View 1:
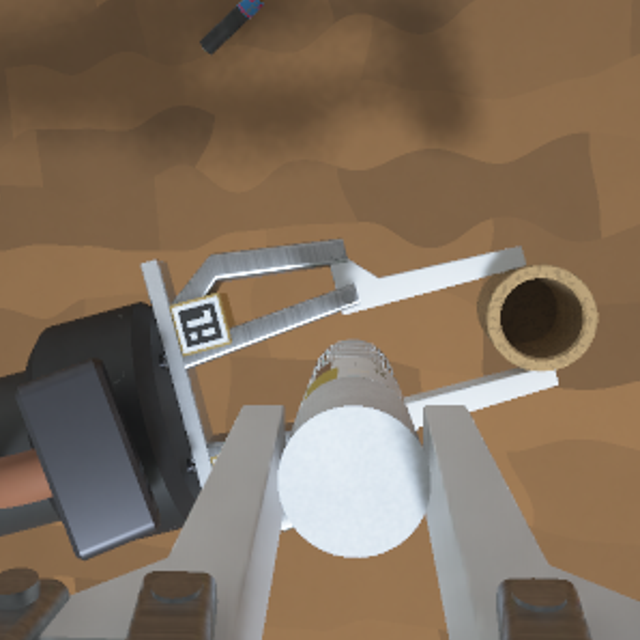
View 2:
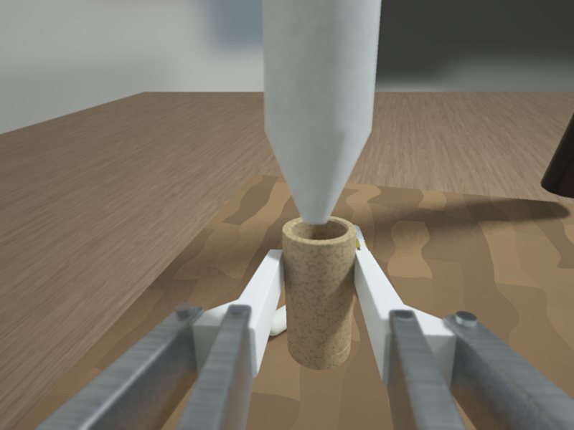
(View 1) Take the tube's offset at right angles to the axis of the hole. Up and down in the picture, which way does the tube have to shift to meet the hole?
Up

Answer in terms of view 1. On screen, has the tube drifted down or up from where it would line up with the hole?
Down

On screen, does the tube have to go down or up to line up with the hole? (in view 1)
Up

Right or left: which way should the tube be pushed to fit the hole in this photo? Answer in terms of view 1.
It should be pushed to the right.

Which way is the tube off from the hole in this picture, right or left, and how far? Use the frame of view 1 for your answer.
Left, 55 mm

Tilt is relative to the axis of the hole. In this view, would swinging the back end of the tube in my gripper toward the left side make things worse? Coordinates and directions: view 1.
No

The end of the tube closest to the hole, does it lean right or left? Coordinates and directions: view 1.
It leans left.
